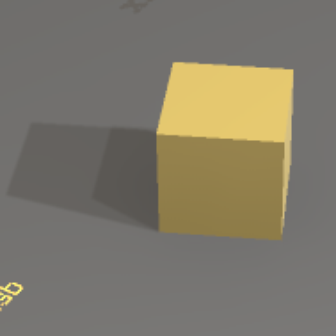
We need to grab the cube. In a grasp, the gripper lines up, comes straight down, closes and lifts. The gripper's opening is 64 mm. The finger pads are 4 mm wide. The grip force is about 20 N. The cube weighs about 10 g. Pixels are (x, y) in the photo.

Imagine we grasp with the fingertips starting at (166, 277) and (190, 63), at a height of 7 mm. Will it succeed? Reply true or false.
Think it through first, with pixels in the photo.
Way in: clear.
The fingers overlap it by 15 mm from their tips.
Width at the pads: 22 mm
Once gripped, the pads press on it head-on.
Weight: about 10 g
Center of mass: (226, 150), 10 mm horizontally from the middle of where it's gripped
The pads can hold that.
Answer: true
